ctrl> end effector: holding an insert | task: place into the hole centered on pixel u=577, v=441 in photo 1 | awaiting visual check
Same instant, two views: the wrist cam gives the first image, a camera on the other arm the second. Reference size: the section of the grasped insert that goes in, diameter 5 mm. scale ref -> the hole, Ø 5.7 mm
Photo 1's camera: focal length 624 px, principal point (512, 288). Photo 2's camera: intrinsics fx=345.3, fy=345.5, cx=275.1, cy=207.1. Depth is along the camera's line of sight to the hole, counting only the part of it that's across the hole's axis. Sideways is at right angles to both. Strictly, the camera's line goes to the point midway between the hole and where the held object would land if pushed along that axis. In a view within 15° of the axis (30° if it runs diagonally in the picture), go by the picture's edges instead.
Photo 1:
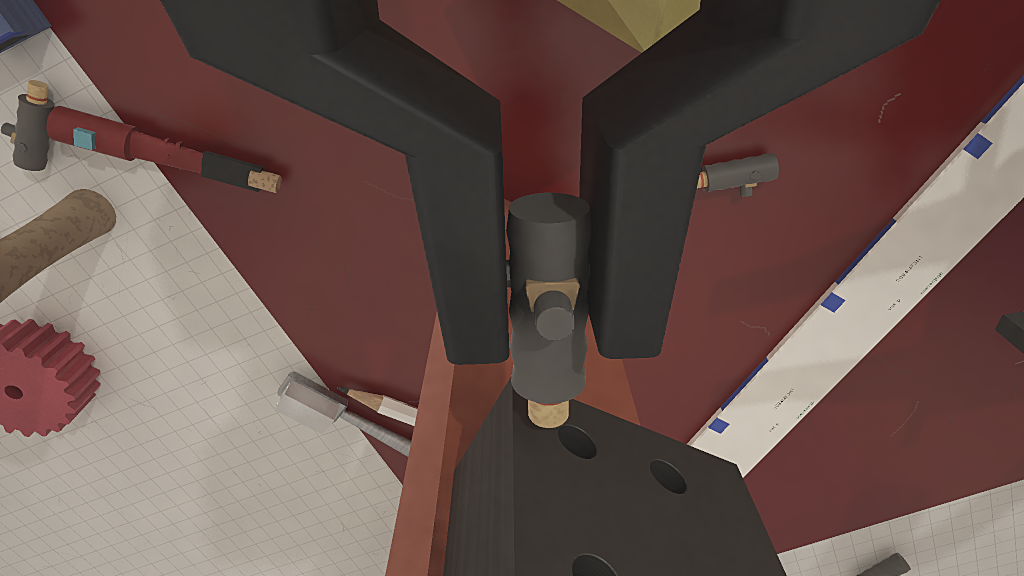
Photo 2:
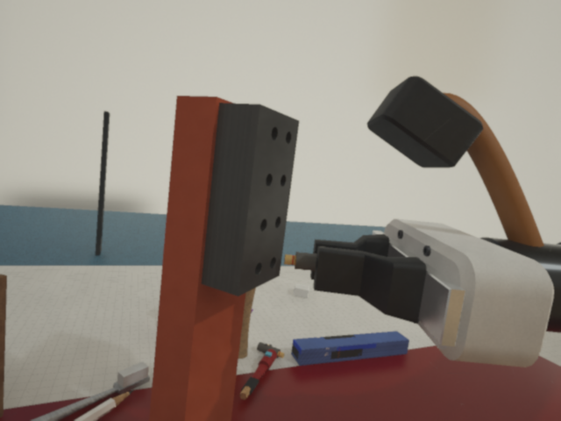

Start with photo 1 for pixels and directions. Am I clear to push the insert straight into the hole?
No. Tilt the insert's rear end 24 deg right and 14 deg to the far side, pivoting on its tip. Move the insert 5 mm right and 4 mm to the far side. Then push it straight in.
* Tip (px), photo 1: (548, 414)
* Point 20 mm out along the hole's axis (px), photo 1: (660, 323)
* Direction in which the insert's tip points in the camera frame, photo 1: [0.03, 0.87, 0.49]
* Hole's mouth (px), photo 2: (273, 262)
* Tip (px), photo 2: (284, 259)
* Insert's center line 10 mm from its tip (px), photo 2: (304, 261)
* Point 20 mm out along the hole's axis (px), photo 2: (310, 273)
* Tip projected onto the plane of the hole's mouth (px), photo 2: (279, 257)
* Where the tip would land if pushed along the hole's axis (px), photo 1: (536, 432)
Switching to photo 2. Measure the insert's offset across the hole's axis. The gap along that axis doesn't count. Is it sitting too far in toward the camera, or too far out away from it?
Too far out away from it
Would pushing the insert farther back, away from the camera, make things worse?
Yes
